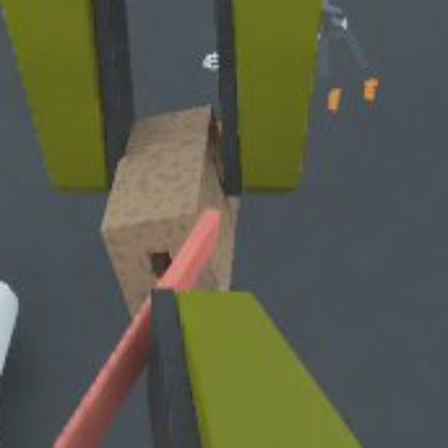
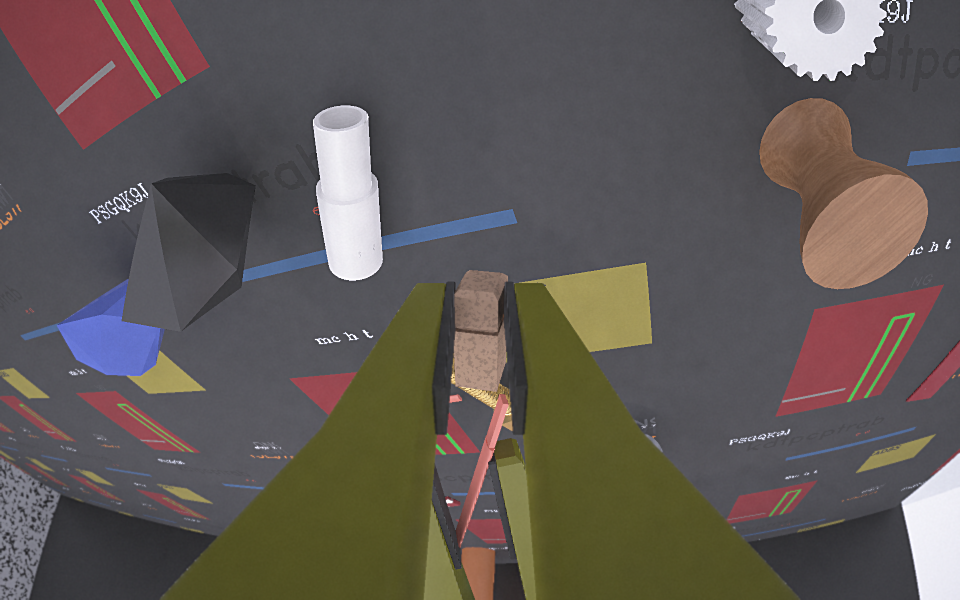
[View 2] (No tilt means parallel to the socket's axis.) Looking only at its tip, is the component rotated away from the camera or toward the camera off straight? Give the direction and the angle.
Away from the camera, 2.7°
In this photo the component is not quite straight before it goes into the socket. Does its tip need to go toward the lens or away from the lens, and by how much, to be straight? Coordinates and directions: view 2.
Toward the lens, 2.7°
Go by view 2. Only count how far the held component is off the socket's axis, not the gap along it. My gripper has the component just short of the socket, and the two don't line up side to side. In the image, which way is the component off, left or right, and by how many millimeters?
Right, 5.2 mm
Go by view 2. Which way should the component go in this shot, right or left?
It should go left.
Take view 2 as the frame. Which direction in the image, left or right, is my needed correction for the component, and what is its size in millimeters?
Left, 5.2 mm
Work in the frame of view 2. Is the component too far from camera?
No
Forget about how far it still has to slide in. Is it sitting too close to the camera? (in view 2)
Yes
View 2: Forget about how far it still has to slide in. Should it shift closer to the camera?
No
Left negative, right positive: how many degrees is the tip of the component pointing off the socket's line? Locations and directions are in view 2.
12.9°
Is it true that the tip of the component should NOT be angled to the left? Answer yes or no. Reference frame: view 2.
no
